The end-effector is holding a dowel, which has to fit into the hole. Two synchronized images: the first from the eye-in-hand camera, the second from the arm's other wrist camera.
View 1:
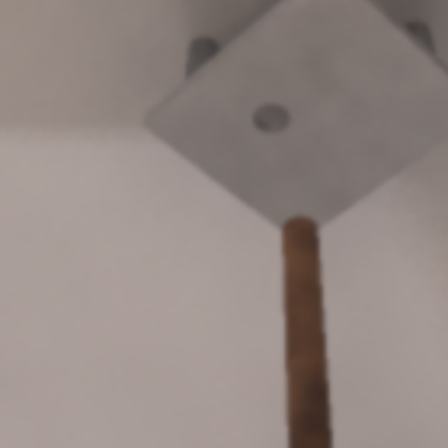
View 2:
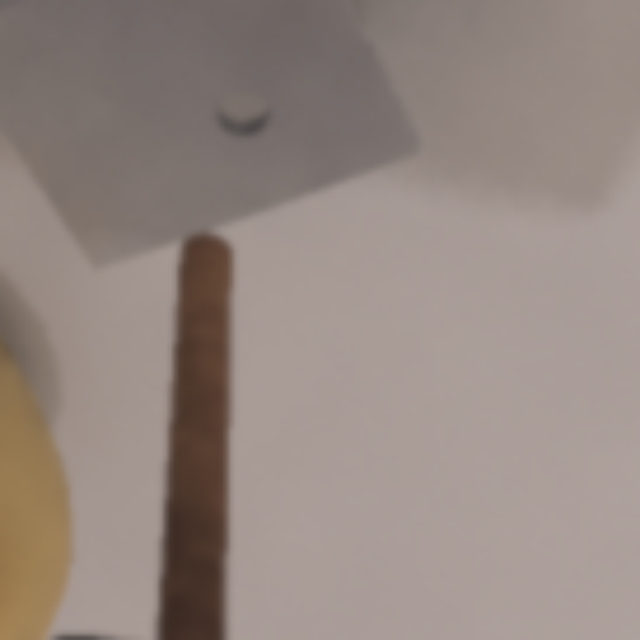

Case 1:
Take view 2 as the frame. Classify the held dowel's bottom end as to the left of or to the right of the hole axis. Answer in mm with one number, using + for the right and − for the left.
-3
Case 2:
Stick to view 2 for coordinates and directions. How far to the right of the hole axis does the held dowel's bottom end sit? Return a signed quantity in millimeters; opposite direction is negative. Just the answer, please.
-3
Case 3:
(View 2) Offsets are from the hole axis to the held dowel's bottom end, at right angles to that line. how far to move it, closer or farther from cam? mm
farther, 1 mm
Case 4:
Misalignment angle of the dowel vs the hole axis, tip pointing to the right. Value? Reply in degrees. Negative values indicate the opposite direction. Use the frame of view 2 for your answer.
0
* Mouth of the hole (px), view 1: (271, 118)
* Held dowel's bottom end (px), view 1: (300, 228)
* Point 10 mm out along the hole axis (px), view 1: (272, 164)
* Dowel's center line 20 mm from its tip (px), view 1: (305, 351)
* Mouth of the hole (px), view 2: (243, 115)
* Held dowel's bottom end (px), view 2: (206, 252)
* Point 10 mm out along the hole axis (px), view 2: (243, 178)
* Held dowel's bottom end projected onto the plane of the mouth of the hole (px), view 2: (211, 103)
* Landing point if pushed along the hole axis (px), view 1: (295, 120)
